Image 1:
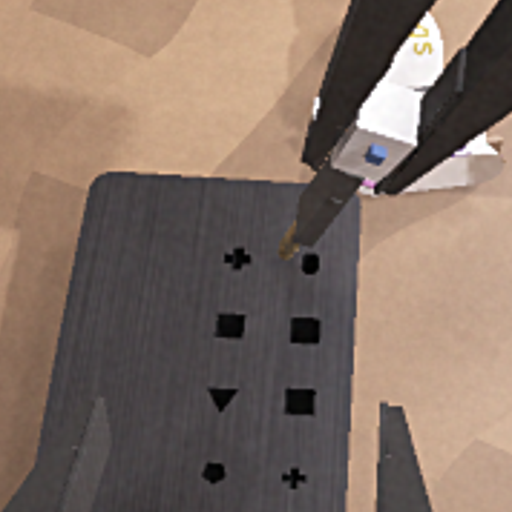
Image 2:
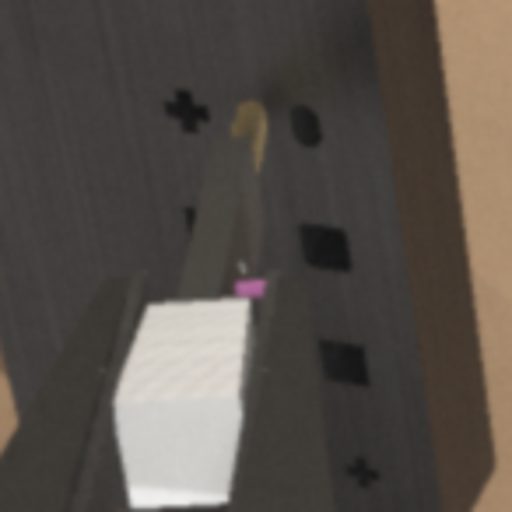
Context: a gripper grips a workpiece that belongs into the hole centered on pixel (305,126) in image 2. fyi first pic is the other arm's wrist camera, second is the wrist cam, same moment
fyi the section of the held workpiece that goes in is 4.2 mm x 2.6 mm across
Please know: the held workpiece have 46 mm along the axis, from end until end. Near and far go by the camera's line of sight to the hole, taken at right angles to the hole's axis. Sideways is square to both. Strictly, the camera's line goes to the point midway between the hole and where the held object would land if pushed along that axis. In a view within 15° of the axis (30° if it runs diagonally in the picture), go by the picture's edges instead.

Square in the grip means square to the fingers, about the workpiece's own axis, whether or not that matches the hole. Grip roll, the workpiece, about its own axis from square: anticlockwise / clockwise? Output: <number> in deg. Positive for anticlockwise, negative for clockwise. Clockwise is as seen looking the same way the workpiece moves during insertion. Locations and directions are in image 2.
4
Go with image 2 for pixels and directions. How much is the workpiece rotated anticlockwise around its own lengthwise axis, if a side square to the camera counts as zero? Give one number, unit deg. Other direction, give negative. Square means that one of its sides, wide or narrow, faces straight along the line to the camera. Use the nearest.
17
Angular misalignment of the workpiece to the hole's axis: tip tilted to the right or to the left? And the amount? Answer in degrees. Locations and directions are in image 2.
Left, 16°
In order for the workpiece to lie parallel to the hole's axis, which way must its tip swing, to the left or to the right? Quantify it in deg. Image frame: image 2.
Right, 16°
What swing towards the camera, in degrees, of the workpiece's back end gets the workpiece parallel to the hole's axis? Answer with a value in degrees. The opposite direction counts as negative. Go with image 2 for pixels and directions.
-13
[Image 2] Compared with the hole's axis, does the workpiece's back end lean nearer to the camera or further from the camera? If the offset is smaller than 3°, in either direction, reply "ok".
Nearer
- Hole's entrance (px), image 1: [310, 263]
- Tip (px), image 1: [284, 250]
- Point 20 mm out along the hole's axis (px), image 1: [311, 199]
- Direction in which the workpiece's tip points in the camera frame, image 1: [-0.42, 0.54, 0.73]
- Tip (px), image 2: [251, 118]
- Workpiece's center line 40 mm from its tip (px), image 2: [195, 400]
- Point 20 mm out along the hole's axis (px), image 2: [205, 247]
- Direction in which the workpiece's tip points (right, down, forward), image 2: [0.01, -0.41, 0.91]
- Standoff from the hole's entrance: 1.8 mm
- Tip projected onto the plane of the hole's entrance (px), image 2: [260, 108]
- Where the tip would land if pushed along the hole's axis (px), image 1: [285, 255]
